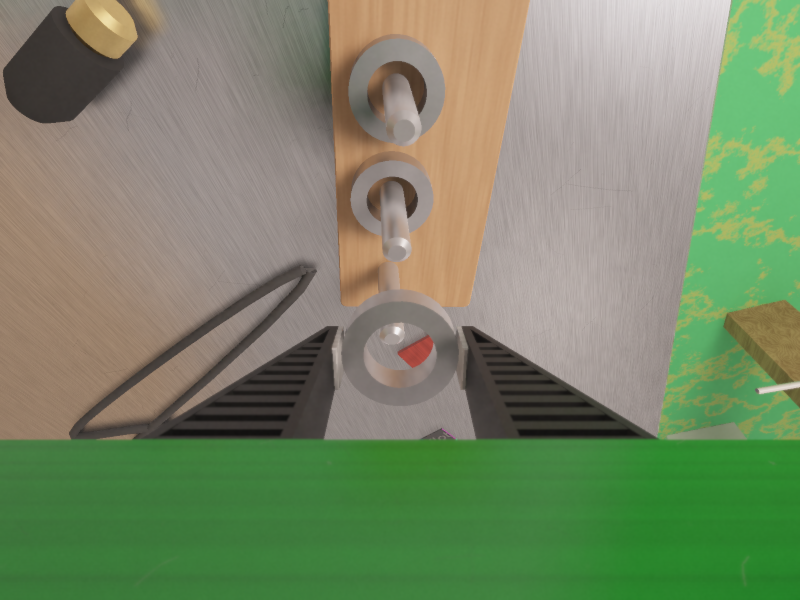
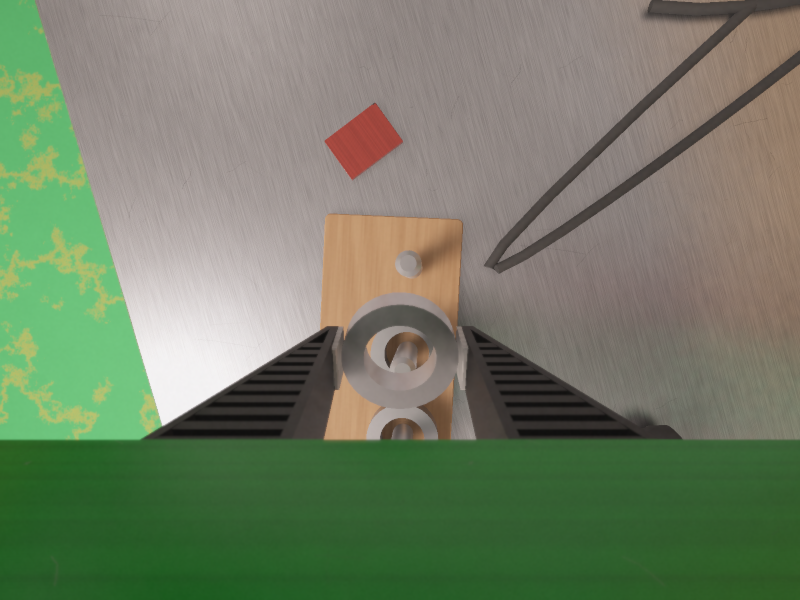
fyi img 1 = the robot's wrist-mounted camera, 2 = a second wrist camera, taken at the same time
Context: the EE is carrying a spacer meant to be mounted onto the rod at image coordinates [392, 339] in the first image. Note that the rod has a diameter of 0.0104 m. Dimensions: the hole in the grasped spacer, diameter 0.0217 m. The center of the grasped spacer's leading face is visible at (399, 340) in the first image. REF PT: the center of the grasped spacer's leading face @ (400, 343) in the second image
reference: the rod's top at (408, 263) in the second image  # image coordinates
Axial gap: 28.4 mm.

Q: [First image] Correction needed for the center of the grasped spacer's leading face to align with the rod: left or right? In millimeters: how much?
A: left, 2.7 mm
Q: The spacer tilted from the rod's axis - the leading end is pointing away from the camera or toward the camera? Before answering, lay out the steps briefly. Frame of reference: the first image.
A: Leading end at (399, 340)
10 mm back along its center line: (399, 355)
If it were straight, that would be at (401, 363)
The difference has a component of 7.3 px toward the camera
At about 2.3 px/mm, that's 7.3 / 2.3 = 3.2 mm
Its tail end leans asin(3.2 / 10) = 19° that way, so its leading end points away from the camera
Final answer: away
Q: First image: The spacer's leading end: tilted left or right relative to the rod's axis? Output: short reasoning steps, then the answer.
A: Leading end at (399, 340)
10 mm back along its center line: (399, 355)
If it were straight, that would be at (401, 363)
The difference has a component of 1.3 px left
At about 3.33 px/mm, that's 1.3 / 3.33 = 0.4 mm
Its tail end leans asin(0.4 / 10) = 2° that way, so its leading end points right
Final answer: right
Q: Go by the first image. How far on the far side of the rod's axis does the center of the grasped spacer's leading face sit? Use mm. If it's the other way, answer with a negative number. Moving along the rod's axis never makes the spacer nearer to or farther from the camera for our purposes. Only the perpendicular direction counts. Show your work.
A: Leading end at (399, 340), rod at (392, 339)
Gap along the axis ≈ 28.4 mm
Pushed straight on, it lands at (395, 286)
Its miss has a component of 51.9 px toward the camera
Scale that way ≈ 1.94 px/mm
Offset = 51.9 / 1.94 = 26.8 mm
Final answer: -26.8
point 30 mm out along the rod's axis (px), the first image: (395, 398)
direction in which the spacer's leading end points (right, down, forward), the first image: [0.00, -0.35, 0.94]
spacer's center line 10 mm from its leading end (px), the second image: (400, 358)
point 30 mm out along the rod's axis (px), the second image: (404, 258)
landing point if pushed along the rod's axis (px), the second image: (404, 333)
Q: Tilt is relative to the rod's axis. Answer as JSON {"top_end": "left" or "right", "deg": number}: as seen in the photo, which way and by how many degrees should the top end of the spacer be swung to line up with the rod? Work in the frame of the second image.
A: {"top_end": "left", "deg": 3}
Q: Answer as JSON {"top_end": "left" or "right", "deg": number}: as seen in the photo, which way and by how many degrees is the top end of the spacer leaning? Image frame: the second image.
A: {"top_end": "right", "deg": 3}
